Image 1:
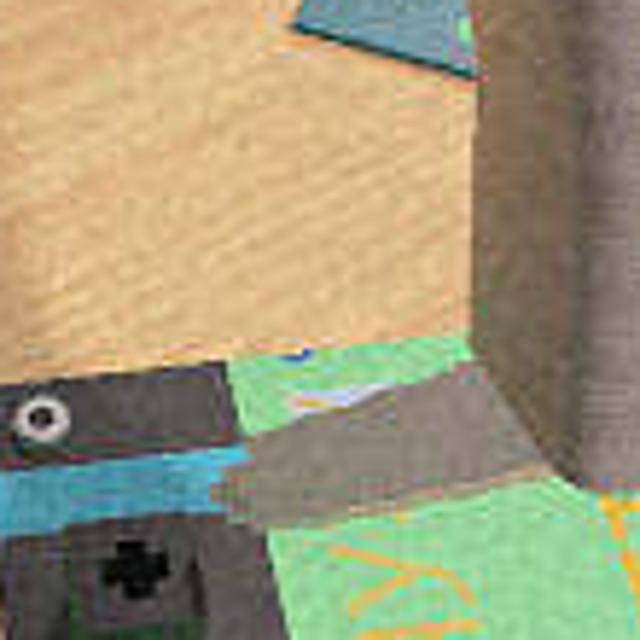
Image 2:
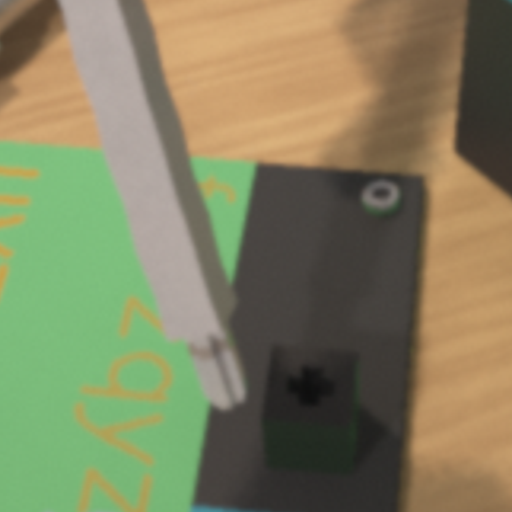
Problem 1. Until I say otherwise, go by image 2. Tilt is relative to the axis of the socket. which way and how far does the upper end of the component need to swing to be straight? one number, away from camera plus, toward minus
-31°
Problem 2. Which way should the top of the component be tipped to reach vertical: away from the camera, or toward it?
toward
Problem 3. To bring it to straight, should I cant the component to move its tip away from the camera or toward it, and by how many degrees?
Tip away from the camera, 31°
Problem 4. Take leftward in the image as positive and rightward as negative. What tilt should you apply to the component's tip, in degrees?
12°
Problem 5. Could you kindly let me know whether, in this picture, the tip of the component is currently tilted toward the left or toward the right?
The tip is tilted toward the right.
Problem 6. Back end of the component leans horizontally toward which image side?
Left
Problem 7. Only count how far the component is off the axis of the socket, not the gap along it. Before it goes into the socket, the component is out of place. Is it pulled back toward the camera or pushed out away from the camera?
Pulled back
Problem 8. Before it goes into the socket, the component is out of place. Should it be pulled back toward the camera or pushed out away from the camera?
Pushed out
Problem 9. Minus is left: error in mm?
-9 mm
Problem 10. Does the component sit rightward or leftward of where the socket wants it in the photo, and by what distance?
Leftward, 9 mm
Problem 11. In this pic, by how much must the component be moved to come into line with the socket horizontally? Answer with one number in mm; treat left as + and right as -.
-9 mm
